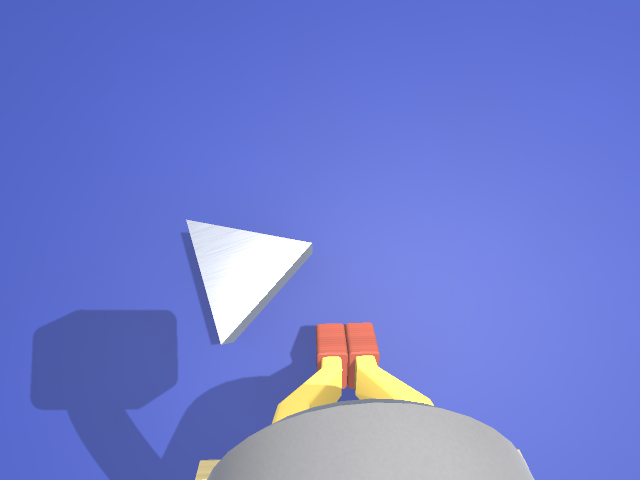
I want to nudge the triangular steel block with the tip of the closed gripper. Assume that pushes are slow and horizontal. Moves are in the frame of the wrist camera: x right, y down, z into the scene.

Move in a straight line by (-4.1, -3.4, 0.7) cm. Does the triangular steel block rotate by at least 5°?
Yes

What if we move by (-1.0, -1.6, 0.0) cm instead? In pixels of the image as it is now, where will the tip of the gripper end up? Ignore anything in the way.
(319, 301)

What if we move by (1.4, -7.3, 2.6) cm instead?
(369, 175)
